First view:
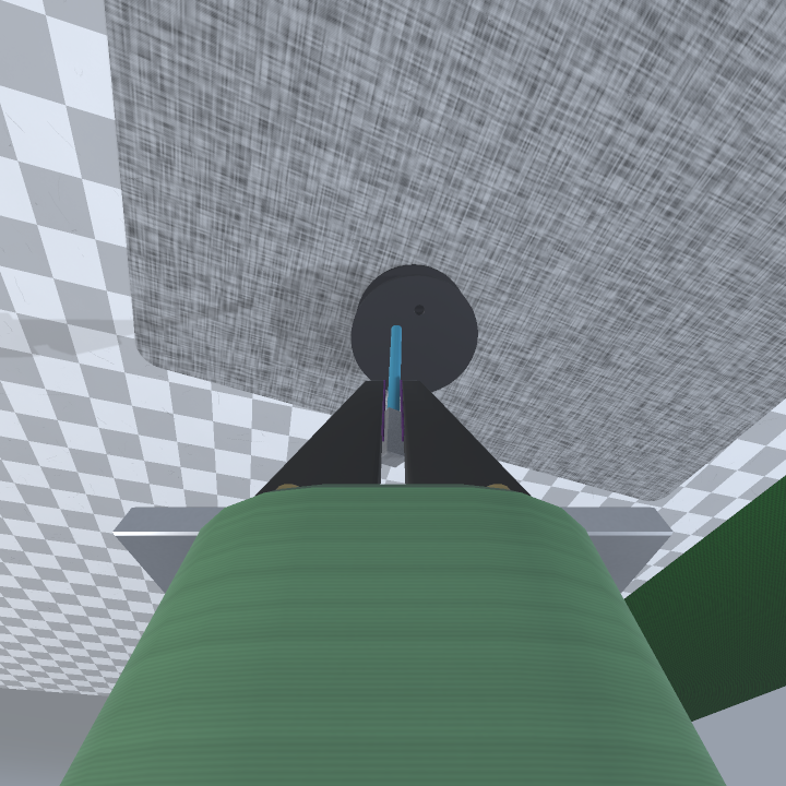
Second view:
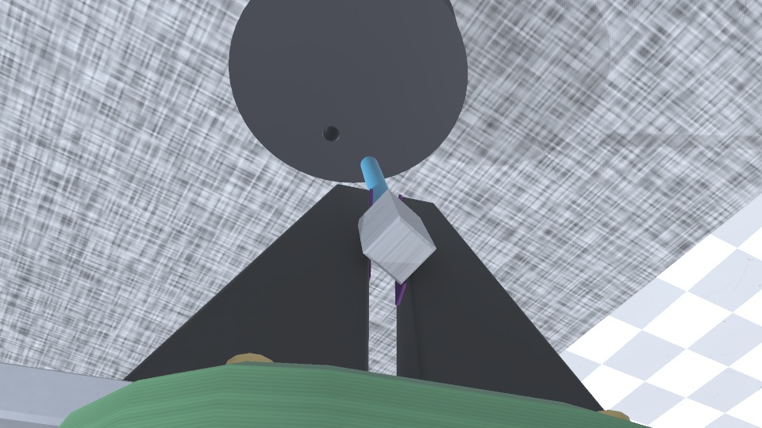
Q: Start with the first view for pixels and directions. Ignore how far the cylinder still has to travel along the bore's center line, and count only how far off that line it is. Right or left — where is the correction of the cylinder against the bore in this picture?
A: Right
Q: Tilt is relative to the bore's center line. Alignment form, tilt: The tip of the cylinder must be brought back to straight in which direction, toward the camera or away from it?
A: The tip must be brought back 19° away from the camera.
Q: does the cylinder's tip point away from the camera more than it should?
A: no
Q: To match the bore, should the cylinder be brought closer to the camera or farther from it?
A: Closer
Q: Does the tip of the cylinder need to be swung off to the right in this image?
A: No.
